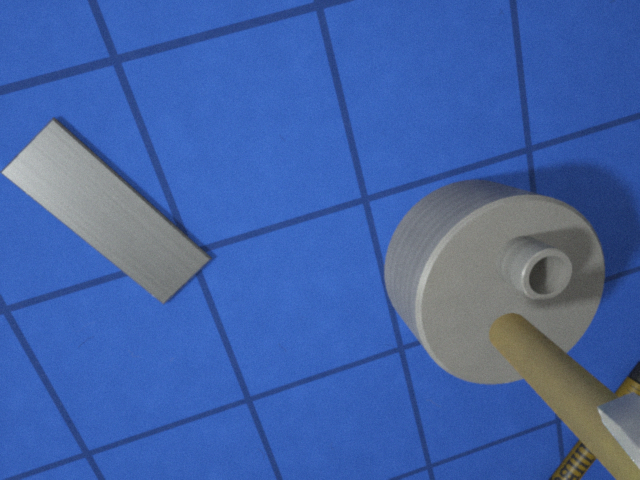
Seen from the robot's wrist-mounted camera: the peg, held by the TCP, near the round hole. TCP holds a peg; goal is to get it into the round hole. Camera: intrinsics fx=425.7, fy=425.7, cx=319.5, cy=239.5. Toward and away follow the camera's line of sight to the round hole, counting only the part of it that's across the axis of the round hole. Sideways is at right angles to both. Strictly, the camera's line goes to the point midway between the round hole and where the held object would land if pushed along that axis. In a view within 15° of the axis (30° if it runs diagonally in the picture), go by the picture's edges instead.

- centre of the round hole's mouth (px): (547, 275)
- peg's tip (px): (508, 331)
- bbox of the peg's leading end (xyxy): [488, 313, 528, 349]
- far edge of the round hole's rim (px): (561, 285)
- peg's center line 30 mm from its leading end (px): (593, 413)
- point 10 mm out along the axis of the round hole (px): (576, 290)
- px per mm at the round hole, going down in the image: 4.1
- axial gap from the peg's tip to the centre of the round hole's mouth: 4.3 mm
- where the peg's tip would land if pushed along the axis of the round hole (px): (498, 323)
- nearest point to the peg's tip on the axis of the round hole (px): (559, 281)
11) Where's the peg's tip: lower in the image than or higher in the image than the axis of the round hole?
lower
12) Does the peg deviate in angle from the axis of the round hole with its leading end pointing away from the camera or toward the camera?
away
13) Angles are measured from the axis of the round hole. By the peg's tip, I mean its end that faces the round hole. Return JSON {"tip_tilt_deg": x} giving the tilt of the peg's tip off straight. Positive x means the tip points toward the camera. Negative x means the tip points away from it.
{"tip_tilt_deg": -3}
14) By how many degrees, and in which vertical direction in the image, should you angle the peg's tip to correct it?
3° down
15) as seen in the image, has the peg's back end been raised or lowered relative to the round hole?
it's been lowered.
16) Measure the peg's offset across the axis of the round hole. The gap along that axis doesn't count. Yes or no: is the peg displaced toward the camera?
Yes
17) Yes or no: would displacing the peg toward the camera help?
No
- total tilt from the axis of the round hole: 4°
